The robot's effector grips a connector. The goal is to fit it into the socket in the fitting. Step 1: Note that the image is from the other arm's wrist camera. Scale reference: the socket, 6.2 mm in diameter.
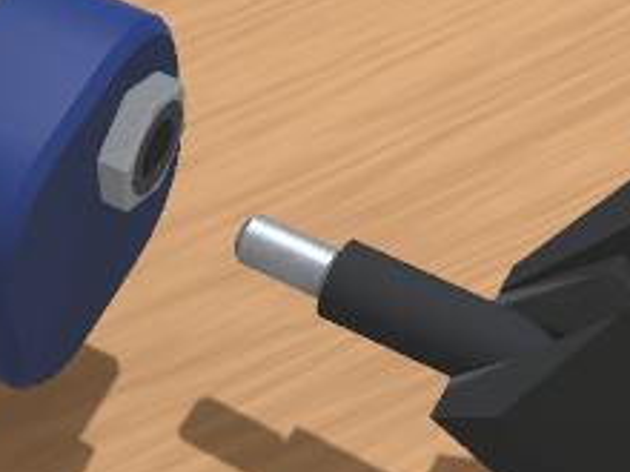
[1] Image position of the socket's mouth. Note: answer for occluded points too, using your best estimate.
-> (157, 148)
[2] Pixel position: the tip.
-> (243, 235)
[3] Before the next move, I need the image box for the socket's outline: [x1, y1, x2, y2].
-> [141, 117, 173, 178]
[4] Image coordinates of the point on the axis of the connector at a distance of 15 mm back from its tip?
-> (371, 293)
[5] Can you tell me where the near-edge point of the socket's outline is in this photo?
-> (148, 143)
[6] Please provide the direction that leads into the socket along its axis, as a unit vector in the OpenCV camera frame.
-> [-0.87, -0.42, 0.25]
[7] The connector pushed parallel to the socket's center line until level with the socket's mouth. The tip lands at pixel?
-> (190, 212)
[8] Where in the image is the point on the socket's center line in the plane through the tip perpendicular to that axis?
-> (215, 173)
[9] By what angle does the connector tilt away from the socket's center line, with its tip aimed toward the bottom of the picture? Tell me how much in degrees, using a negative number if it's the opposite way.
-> -1
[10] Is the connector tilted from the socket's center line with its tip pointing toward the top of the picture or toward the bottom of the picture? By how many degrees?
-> up, 1°
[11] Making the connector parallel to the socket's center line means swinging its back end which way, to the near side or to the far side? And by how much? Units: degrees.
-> far side, 2°
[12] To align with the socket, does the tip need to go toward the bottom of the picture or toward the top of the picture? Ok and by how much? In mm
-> up, 4 mm
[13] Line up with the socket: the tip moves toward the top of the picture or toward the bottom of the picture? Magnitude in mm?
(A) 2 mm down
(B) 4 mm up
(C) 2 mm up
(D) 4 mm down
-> B
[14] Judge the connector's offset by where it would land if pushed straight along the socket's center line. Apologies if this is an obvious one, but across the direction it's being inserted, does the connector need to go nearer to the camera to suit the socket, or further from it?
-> nearer
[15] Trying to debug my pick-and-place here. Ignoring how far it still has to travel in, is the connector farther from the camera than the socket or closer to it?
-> Farther
